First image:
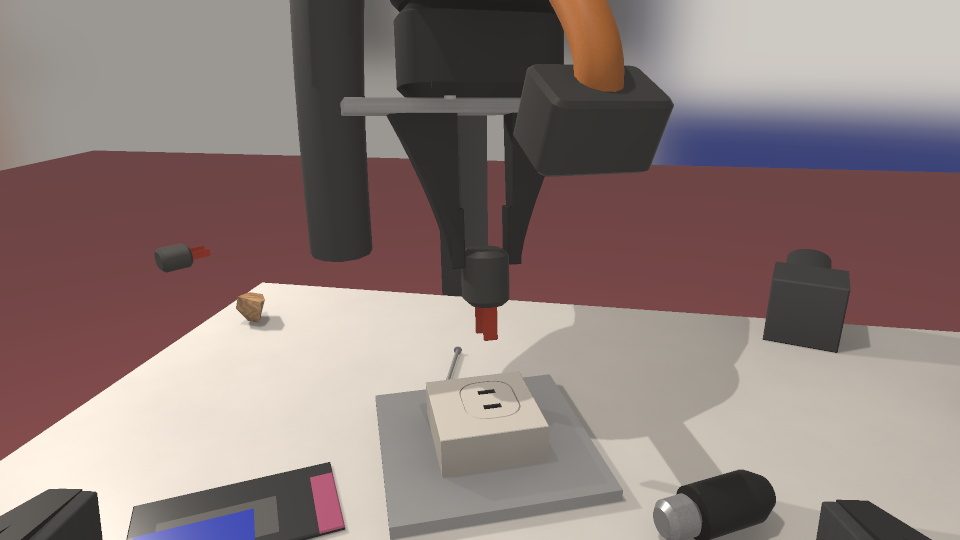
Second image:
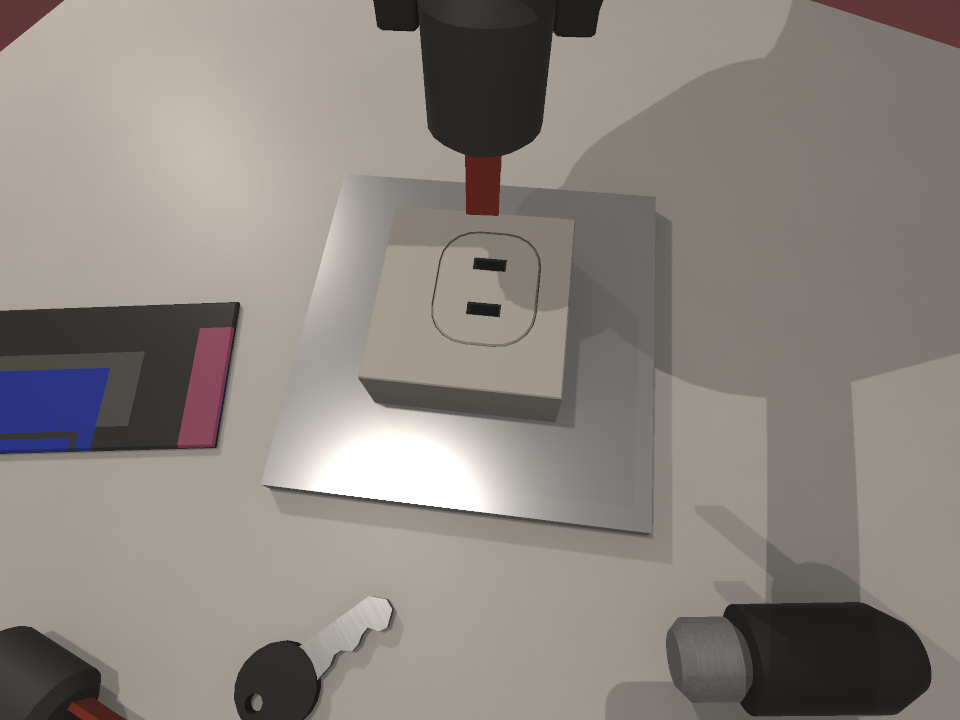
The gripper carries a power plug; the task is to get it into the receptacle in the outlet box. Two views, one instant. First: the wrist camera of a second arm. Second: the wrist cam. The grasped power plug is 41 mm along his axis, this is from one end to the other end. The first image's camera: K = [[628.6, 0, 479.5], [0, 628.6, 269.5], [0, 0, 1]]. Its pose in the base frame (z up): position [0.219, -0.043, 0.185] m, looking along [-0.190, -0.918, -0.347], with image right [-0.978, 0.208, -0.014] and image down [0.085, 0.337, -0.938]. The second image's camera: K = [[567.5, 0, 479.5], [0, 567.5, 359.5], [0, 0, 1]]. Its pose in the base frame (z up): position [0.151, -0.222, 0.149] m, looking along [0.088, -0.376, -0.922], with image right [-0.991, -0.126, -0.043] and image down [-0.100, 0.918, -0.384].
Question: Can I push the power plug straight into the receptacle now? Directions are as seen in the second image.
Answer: No. Swing the power plug's upper end 3 degrees to the left and 10 degrees nearer to the camera, pivoting on its tip. Twist it 4 degrees clockwise, as seen from its upper end. Shift the power plug 0.7 mm to the left and 4.4 mm nearer to the camera. Then guide it straight in.
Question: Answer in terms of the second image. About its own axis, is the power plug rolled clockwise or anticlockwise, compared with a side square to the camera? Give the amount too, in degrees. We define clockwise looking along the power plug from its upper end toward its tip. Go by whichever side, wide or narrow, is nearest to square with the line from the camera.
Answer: 2 degrees clockwise
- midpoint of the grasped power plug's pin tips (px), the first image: [486, 336]
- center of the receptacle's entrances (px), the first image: [489, 398]
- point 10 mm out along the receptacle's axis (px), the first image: [489, 380]
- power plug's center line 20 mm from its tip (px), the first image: [485, 293]
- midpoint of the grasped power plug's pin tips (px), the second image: [484, 191]
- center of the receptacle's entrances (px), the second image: [486, 286]
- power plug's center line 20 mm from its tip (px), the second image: [485, 99]
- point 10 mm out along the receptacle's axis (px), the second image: [485, 264]
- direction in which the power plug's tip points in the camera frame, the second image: [-0.01, 0.54, 0.84]
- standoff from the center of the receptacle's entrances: 30.2 mm
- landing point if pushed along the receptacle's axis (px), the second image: [488, 271]
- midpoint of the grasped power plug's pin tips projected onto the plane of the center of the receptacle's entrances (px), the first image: [487, 394]
